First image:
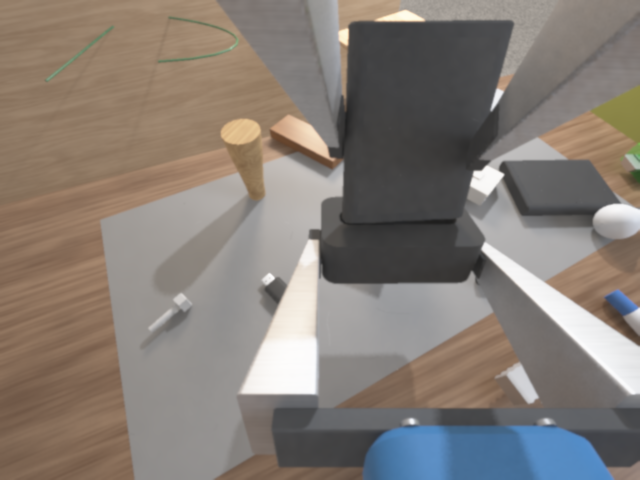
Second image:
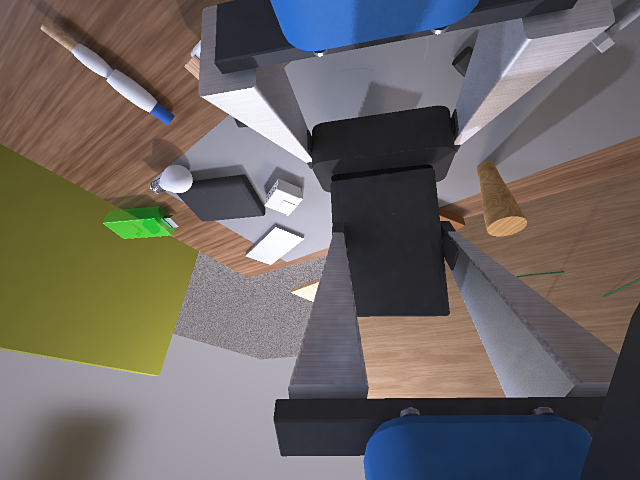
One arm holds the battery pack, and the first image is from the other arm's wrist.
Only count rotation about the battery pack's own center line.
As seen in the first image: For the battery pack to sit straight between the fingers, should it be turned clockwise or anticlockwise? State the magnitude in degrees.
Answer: clockwise, 16.8 degrees
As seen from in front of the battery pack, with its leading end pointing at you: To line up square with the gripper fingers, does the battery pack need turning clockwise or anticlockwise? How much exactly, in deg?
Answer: anticlockwise, 16.8 degrees
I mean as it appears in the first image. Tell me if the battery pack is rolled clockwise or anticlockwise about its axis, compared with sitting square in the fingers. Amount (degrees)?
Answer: anticlockwise, 16.8 degrees
